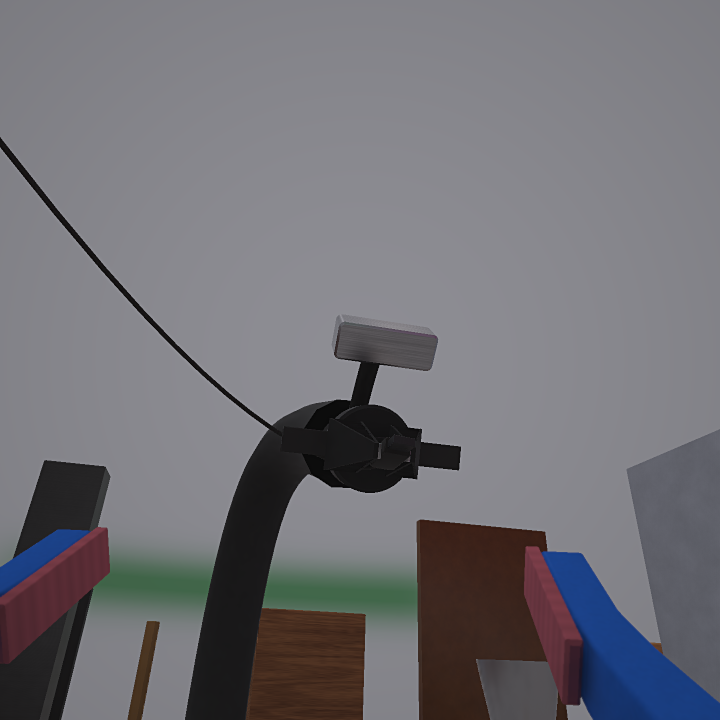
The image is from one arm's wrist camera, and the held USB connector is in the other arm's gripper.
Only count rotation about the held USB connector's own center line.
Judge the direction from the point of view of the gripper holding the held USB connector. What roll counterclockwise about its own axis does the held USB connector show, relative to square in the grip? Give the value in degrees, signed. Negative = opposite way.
5

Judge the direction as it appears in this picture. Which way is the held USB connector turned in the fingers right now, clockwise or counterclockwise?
Clockwise
